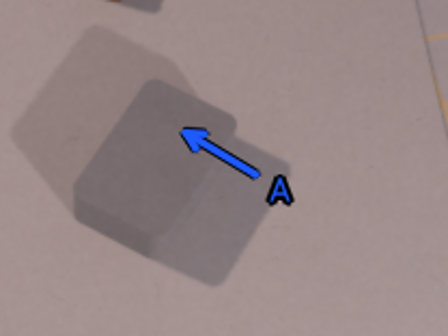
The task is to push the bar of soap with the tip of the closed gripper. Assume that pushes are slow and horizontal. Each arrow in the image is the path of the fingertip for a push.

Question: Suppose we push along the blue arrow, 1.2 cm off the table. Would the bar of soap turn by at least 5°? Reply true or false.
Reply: true

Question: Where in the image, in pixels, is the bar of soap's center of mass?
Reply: (155, 168)

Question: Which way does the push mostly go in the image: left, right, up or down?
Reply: left

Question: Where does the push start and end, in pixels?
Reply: From (255, 174) to (185, 132)
